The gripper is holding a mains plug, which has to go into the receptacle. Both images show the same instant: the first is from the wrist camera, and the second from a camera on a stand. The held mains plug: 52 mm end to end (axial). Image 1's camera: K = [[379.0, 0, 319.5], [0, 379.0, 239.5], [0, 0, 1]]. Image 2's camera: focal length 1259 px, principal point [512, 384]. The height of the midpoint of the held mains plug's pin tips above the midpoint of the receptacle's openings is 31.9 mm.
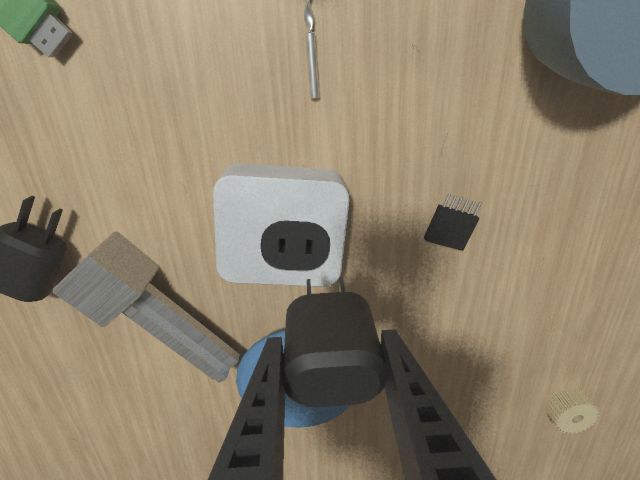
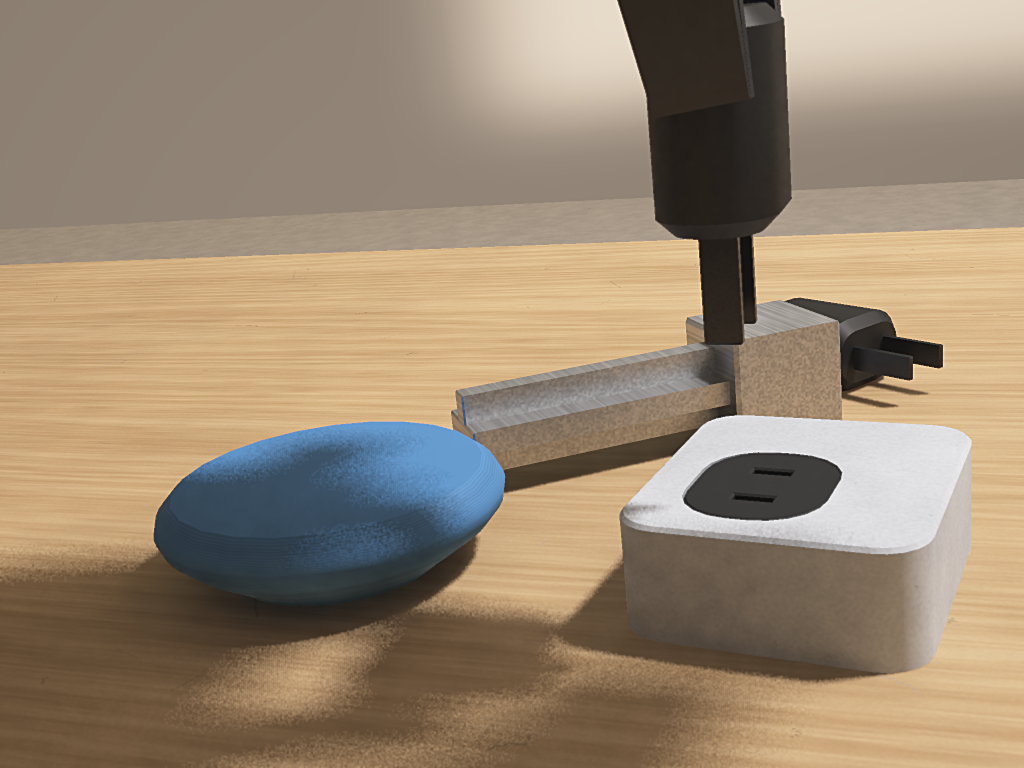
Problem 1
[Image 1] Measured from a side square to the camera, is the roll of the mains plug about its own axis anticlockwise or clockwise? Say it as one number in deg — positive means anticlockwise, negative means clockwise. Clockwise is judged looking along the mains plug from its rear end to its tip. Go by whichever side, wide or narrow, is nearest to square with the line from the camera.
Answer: -3
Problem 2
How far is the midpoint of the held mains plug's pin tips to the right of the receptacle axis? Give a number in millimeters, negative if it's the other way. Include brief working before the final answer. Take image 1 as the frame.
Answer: Tip at [324, 284], receptacle at [295, 246]
Gap along the axis ≈ 31.9 mm
Pushed straight in, it lands at [321, 248]
Its miss has a component of 25.3 px to the right
Scale that way ≈ 2.12 px/mm
Offset = 25.3 / 2.12 = 11.9 mm
Answer: 11.9
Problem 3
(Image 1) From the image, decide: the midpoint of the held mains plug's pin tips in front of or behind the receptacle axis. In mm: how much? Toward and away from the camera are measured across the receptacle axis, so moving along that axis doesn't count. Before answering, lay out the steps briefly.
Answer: Image 1: tip at [324, 284], receptacle at [295, 246]
Image 2: tip at [731, 333], receptacle at [762, 484]
Let g be the gap along the axis, d the offset away from image 1's camera, and s the offset to the right in image 1
s ≈ 11.9 mm
In image 1 it looks 14.6 mm out along the axis: 0.44 g + 0.89 d - 0.07 s = 14.6
In image 2 it looks 25.3 mm out along the axis: 0.93 g + 0.07 d - 0.37 s = 25.3
Solving: g = 31.8 mm, d = 1.6 mm
Answer: behind, 1.6 mm
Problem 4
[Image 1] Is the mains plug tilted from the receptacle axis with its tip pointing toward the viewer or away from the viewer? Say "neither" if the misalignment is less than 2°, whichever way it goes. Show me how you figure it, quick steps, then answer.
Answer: If it were straight, the mains plug would be seen about 32° from end-on
It's seen about 32° from end-on
Its rear end leans 32 - 32 = 0°
Answer: neither
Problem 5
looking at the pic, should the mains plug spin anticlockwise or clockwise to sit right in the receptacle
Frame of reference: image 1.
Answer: clockwise
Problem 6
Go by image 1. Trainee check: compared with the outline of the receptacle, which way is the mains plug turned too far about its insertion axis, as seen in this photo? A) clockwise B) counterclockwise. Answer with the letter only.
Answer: B
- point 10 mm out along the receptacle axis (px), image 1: [295, 256]
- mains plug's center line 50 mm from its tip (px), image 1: [335, 380]
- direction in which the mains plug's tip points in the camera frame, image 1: [-0.05, -0.43, 0.90]
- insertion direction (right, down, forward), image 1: [-0.05, -0.43, 0.90]
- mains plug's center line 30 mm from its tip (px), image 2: [721, 153]
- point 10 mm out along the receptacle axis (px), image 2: [759, 432]
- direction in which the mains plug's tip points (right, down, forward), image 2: [0.10, 0.95, 0.29]
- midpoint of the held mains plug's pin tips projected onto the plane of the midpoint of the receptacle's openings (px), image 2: [741, 509]
